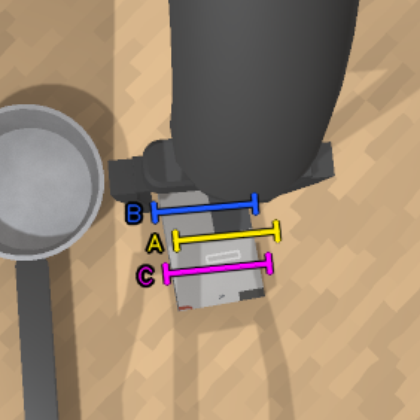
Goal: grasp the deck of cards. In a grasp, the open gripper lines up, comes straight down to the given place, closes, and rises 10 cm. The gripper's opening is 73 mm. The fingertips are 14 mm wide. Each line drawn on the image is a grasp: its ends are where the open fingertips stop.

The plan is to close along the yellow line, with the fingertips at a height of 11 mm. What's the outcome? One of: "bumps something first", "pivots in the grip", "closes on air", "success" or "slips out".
bumps something first
